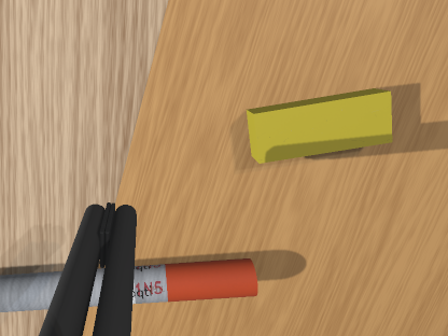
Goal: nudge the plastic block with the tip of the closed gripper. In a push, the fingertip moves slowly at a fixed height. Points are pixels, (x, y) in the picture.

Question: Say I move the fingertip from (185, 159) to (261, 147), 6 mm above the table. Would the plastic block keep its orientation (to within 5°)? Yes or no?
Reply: Yes
